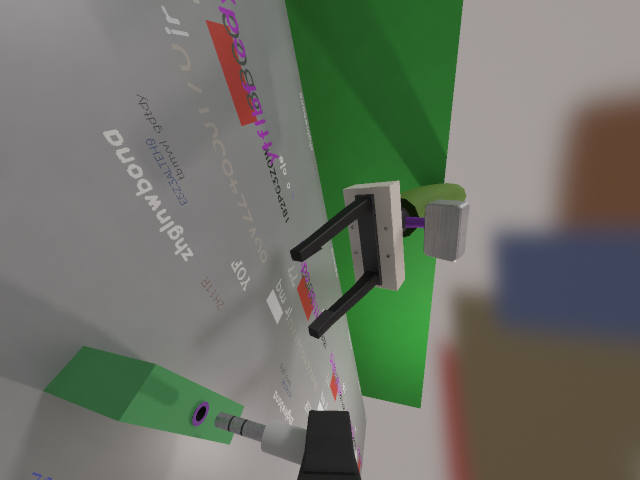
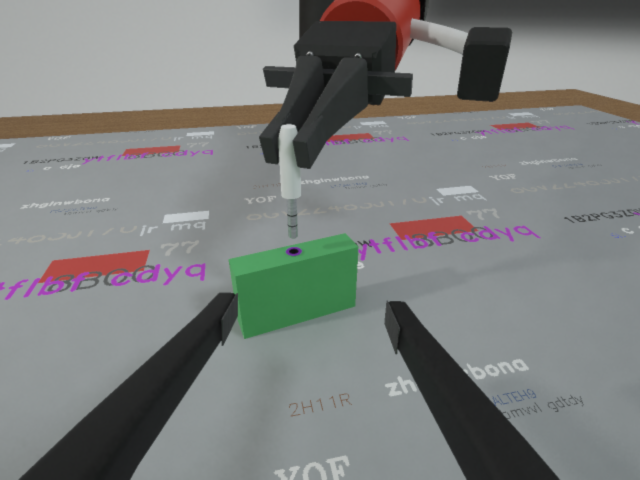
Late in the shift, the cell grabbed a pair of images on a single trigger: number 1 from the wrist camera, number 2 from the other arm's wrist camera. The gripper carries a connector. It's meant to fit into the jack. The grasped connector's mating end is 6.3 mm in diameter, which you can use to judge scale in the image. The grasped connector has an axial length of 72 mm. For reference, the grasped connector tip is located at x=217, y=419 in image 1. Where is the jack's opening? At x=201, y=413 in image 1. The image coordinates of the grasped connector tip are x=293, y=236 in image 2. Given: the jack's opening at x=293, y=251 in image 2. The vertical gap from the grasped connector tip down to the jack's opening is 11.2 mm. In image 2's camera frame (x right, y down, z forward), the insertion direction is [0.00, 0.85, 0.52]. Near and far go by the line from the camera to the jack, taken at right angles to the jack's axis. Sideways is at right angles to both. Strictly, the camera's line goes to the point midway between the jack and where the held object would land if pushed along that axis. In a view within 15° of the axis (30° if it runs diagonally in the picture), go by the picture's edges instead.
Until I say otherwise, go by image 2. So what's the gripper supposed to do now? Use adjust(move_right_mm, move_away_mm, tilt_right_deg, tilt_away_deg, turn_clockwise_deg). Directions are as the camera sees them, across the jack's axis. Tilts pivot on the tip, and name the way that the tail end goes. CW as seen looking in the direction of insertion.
adjust(0.0, 0.0, 0, 0, 0)

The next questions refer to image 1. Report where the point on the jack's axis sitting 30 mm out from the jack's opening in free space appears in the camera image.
x=248, y=428

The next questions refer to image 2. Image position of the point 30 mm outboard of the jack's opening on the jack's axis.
x=291, y=211

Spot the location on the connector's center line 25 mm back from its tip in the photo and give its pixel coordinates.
x=291, y=202

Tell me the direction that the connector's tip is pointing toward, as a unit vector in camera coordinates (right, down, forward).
[0.00, 0.85, 0.52]

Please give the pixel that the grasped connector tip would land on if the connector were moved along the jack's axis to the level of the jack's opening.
x=293, y=251

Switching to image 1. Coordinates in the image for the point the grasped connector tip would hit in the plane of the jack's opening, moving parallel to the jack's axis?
x=201, y=413

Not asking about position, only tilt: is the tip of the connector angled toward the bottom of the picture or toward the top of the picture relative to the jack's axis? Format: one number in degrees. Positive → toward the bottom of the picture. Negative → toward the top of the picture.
+0.1
